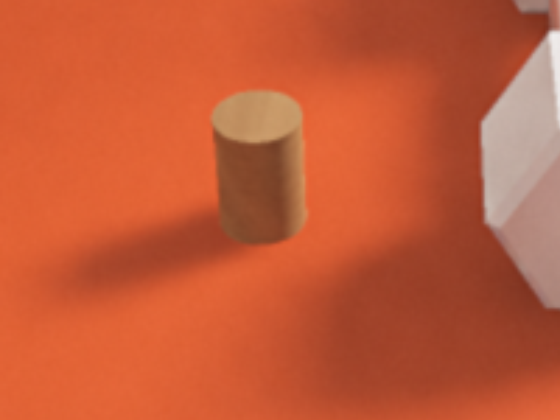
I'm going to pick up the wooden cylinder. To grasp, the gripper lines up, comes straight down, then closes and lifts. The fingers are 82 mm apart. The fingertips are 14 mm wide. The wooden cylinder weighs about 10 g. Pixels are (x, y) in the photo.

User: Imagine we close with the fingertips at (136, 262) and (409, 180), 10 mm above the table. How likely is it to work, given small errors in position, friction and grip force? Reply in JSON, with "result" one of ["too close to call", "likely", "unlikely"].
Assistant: {"result": "likely"}
